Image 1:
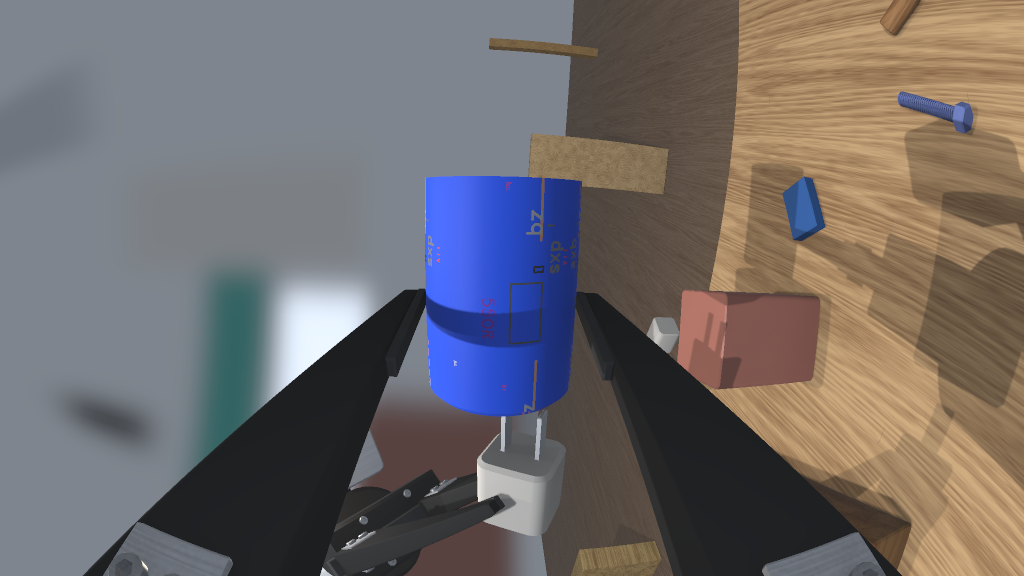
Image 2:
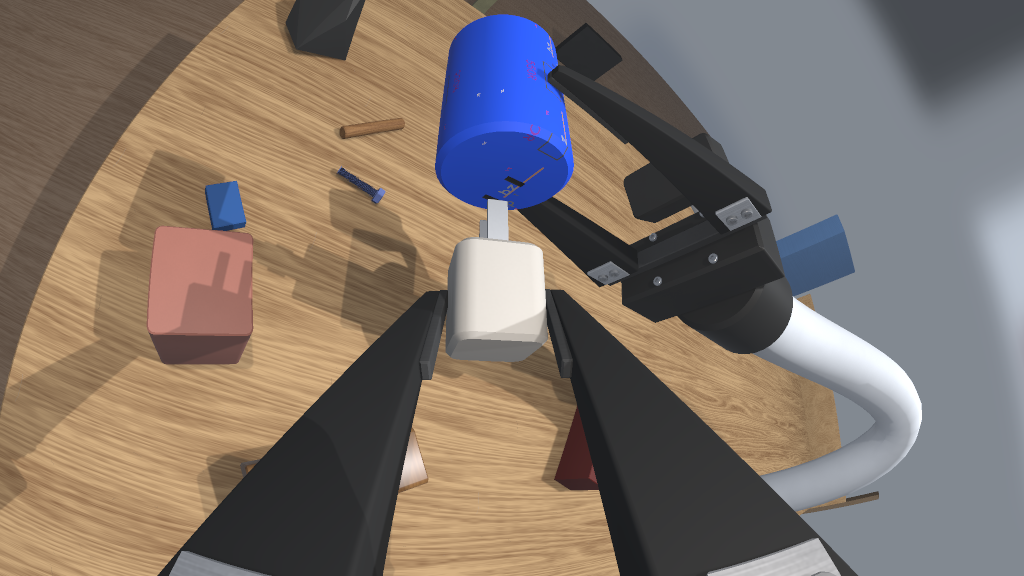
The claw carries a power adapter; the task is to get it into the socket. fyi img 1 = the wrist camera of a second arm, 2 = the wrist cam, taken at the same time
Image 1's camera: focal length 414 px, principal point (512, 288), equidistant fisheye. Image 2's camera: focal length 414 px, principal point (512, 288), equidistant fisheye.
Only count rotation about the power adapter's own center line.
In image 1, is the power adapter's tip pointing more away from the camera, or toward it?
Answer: toward

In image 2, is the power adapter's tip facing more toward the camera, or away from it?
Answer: away

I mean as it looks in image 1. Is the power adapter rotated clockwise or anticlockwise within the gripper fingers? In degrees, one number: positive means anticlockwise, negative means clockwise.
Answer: 13.2

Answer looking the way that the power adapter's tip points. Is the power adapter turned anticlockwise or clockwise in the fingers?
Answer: clockwise

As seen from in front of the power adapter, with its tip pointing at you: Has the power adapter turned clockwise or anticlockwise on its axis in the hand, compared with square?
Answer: anticlockwise

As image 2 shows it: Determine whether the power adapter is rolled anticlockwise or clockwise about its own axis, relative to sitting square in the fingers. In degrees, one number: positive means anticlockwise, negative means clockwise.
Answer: -13.2
